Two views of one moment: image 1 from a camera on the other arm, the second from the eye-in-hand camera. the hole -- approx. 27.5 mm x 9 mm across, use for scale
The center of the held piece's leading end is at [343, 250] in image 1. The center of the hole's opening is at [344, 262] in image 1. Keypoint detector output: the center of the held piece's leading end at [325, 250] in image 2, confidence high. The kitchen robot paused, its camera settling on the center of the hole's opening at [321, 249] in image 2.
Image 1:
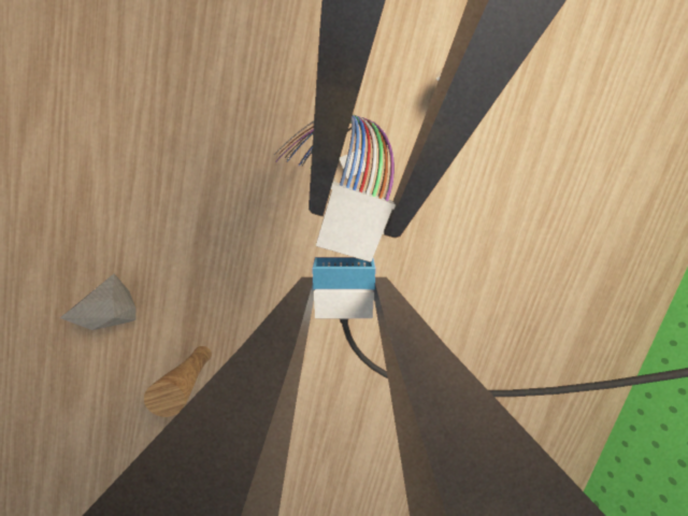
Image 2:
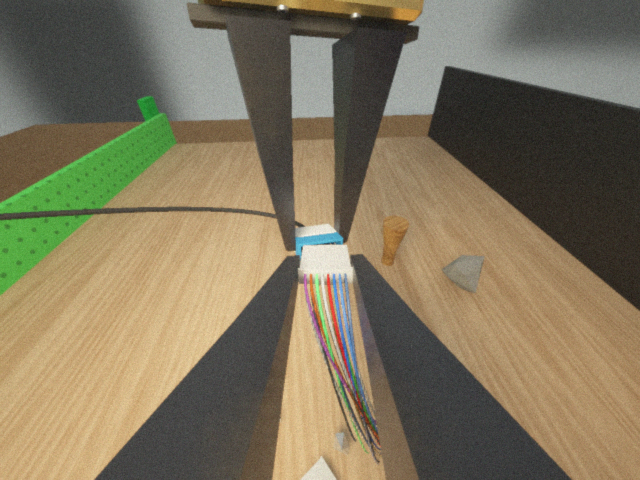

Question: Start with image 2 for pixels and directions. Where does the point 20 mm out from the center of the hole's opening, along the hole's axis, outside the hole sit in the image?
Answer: [331, 263]
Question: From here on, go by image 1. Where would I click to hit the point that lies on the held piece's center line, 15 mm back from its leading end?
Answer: [353, 222]
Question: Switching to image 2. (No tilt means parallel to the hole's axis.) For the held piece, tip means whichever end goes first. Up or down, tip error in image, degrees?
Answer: Up 3°
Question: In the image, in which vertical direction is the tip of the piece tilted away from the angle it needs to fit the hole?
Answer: Up
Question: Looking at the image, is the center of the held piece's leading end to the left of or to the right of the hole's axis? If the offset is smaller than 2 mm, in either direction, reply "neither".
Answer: neither
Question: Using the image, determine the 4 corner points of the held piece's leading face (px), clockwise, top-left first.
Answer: [303, 245], [346, 244], [346, 256], [304, 257]
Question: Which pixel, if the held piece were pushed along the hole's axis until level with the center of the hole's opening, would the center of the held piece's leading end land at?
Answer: [321, 246]
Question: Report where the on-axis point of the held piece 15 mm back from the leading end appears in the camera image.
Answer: [325, 263]
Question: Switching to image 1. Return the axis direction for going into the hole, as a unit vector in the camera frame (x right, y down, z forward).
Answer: [0.00, 0.89, 0.45]
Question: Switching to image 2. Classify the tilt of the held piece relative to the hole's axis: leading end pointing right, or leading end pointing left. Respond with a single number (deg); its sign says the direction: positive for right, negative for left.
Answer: +18
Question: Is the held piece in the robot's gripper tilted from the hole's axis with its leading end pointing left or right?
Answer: right
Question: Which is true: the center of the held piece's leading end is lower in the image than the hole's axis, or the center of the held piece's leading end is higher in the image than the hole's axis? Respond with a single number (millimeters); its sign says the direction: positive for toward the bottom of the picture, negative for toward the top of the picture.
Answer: -2.6
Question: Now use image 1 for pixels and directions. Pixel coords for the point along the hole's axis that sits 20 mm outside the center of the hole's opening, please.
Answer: [344, 224]
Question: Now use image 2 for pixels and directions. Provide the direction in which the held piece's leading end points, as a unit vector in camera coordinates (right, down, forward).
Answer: [0.02, -0.43, 0.90]
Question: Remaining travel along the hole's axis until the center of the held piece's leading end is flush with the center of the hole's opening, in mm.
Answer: 7.5 mm
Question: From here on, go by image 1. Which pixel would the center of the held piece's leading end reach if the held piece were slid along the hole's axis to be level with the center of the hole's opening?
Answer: [343, 264]
